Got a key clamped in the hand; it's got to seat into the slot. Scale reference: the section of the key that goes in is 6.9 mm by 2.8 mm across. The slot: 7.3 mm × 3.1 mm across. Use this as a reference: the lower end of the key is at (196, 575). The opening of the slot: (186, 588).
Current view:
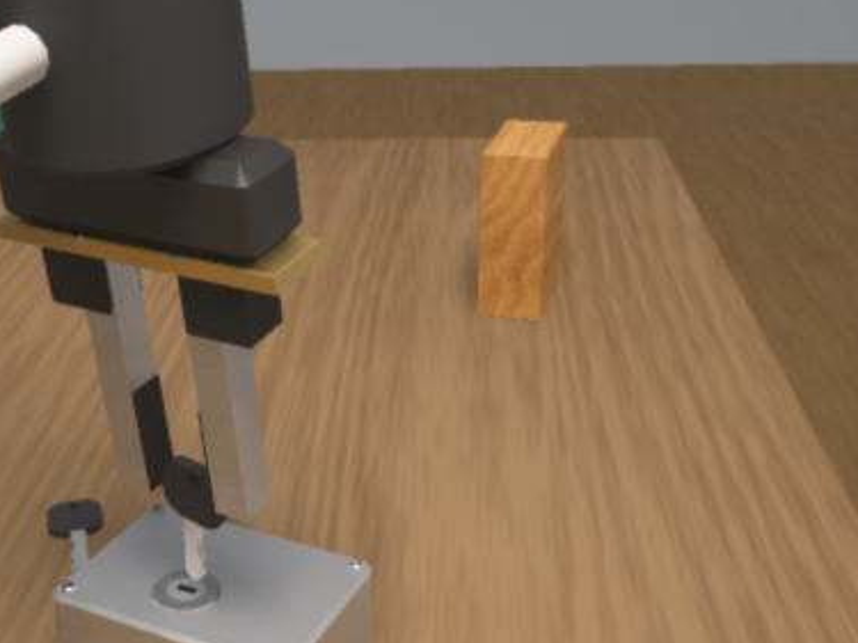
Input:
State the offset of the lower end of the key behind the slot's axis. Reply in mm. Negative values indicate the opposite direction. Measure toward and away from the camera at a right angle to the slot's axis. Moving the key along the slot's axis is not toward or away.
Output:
-4.1
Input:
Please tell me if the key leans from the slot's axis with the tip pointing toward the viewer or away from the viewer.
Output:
away
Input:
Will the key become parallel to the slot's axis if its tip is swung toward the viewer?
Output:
yes
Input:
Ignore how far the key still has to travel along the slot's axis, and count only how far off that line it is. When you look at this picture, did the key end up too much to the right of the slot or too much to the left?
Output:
right
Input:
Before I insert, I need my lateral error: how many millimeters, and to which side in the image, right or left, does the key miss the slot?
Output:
3.5 mm, right
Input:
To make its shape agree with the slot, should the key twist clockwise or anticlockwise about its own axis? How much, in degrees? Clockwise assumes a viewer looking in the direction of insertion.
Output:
Unclear from this view: probably between 34 degrees clockwise and 9 degrees anticlockwise. I'd look again from closer, or from another side.
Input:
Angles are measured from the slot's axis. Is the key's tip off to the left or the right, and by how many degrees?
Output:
The left, 3°
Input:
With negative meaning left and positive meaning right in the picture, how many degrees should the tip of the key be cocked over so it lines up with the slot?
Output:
3°
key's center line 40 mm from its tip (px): (195, 489)
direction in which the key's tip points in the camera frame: [-0.04, 0.79, 0.61]
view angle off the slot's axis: 55 degrees
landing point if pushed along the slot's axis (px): (197, 595)
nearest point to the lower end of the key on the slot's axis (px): (184, 569)
